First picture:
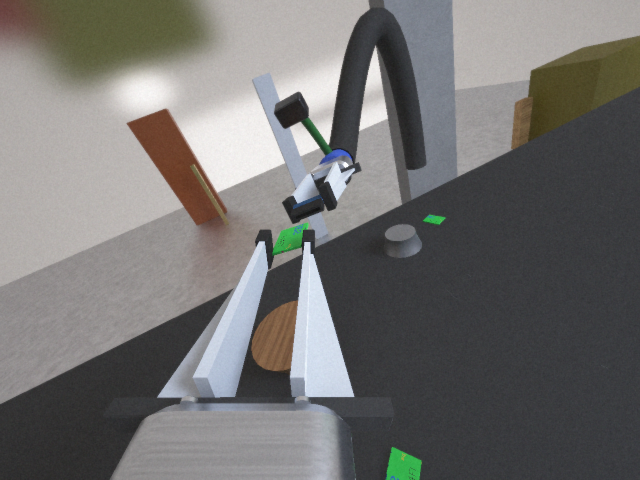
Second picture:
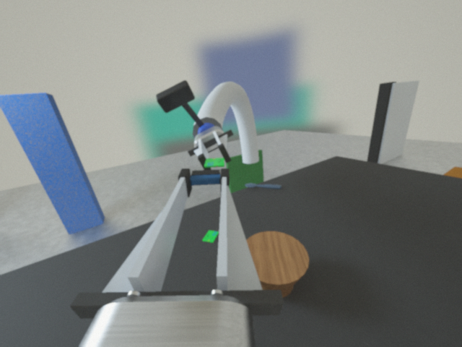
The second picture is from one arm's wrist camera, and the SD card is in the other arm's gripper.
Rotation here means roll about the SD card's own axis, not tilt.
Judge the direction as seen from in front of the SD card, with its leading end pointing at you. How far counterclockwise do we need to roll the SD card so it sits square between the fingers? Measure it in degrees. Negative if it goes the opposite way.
+23

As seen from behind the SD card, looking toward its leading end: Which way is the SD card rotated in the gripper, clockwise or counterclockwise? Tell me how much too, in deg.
23° counterclockwise

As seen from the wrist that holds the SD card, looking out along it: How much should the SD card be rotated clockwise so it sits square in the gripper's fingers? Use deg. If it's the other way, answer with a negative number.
+23

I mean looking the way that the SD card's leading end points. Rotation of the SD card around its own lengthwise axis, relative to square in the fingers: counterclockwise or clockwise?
Counterclockwise
